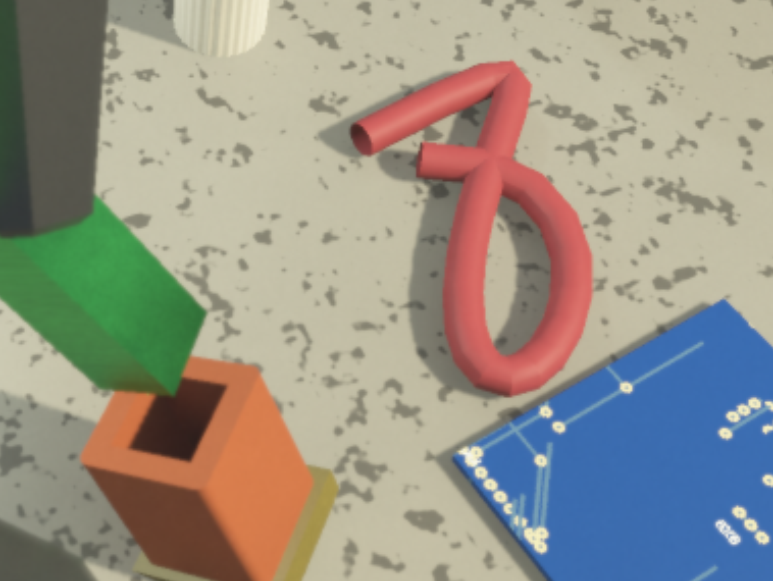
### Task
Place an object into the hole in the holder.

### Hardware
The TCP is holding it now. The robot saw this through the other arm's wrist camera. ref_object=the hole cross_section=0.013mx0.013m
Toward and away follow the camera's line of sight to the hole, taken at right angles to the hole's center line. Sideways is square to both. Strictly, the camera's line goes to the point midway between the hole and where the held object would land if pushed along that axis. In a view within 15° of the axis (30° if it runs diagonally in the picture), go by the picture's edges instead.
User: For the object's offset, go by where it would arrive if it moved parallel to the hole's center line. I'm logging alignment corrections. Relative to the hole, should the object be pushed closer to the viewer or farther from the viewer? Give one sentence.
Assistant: It should be pushed closer to the viewer.
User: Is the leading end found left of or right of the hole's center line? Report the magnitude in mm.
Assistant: 2.5 mm right
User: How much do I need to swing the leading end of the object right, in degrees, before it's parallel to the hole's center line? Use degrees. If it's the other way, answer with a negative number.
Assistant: -12
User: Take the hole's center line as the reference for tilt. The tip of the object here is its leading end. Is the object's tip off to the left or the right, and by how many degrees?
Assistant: The right, 12°
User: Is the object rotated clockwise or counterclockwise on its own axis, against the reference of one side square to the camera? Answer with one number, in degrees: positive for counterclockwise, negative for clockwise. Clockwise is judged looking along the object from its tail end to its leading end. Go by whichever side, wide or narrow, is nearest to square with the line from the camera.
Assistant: 30
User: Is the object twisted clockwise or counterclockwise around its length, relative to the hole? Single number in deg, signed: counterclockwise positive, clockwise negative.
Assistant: 0
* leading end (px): [153, 351]
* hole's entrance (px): [169, 415]
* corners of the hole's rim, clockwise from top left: [149, 371], [228, 384], [190, 462], [110, 445]
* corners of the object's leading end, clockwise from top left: [134, 309], [207, 312], [174, 396], [100, 389]
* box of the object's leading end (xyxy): [100, 309, 207, 396]
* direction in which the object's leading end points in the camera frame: [0.55, 0.57, 0.61]
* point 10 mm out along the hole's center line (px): [143, 372]
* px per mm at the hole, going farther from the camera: 5.4
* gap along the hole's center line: 11.8 mm
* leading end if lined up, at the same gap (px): [139, 364]
